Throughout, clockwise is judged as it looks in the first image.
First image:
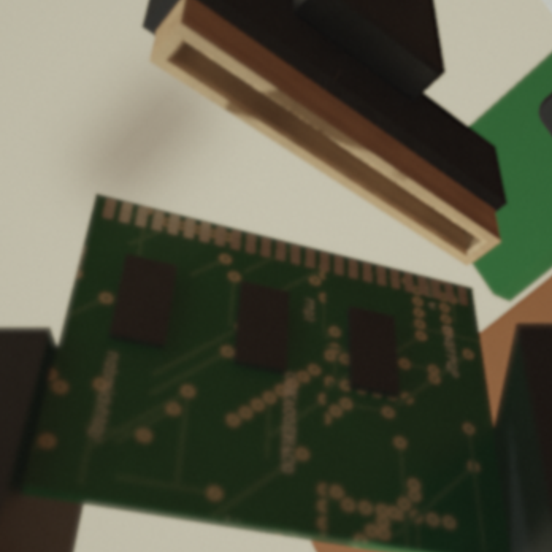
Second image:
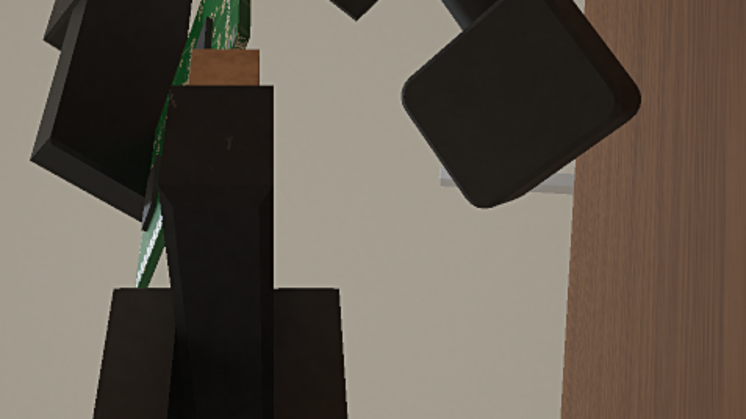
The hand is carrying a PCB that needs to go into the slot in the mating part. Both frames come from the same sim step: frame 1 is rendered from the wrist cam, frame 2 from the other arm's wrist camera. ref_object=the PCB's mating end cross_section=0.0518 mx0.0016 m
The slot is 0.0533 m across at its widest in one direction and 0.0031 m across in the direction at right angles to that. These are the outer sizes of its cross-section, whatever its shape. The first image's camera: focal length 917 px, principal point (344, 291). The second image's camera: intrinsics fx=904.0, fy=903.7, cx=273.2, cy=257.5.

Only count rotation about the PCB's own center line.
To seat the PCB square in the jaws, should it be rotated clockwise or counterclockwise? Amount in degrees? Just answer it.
20° counterclockwise

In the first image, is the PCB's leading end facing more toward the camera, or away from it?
away

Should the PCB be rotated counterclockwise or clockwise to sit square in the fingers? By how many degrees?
20° counterclockwise
